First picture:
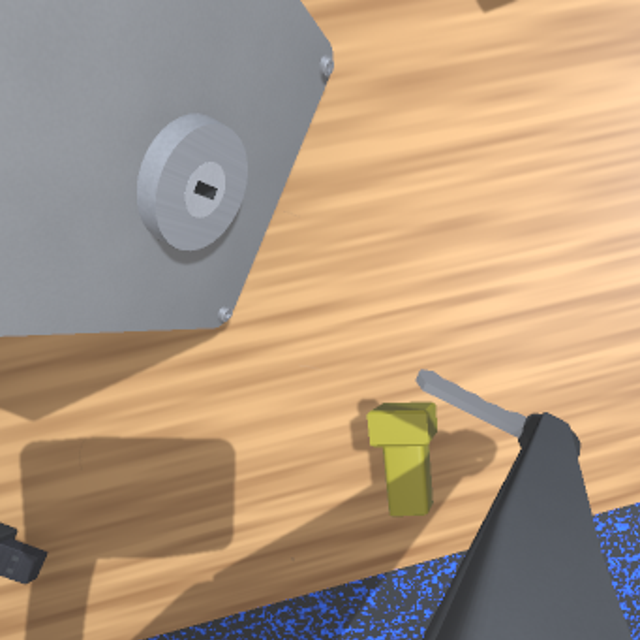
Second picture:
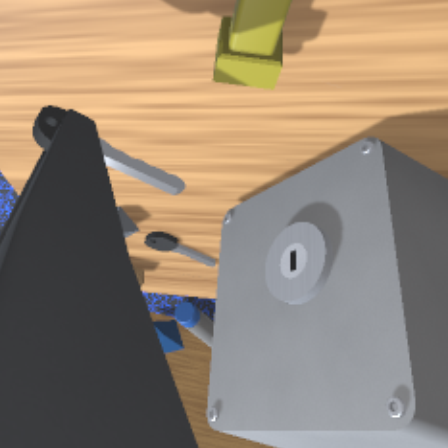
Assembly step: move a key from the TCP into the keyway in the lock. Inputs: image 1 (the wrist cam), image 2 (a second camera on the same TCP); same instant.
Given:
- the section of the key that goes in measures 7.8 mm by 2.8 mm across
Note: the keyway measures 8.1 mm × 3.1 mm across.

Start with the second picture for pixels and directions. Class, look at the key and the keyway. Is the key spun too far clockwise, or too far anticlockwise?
anticlockwise

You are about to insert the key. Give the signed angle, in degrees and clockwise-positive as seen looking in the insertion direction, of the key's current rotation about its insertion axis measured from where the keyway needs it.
-22°

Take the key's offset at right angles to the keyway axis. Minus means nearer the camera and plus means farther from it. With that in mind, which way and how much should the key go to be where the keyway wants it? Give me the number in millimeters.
+14.9 mm

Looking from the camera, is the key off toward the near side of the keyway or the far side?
Near side

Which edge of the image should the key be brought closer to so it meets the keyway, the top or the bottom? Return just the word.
bottom

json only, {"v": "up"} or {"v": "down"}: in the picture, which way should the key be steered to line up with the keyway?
{"v": "down"}

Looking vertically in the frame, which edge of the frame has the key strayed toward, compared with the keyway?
The top edge
